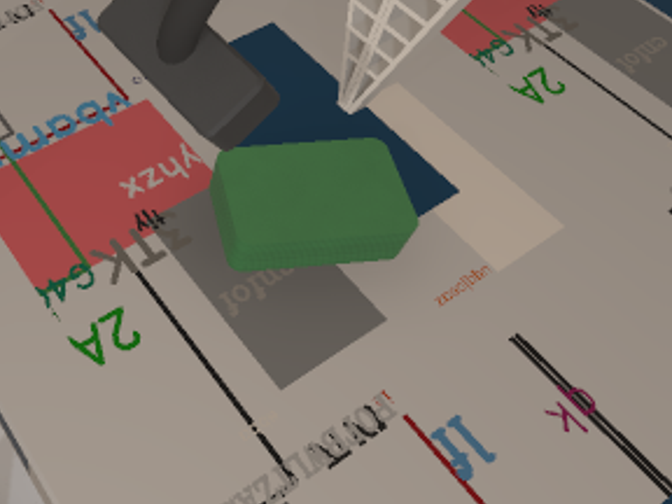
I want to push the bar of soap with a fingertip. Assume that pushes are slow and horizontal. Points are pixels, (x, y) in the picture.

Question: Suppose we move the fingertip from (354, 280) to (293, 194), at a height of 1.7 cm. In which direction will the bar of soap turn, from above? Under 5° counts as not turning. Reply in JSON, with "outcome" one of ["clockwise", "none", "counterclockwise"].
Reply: {"outcome": "clockwise"}

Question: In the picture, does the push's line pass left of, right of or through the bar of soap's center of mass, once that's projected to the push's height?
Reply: Left of it

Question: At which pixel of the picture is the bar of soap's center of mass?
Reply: (308, 203)

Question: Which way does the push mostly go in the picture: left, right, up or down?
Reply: up
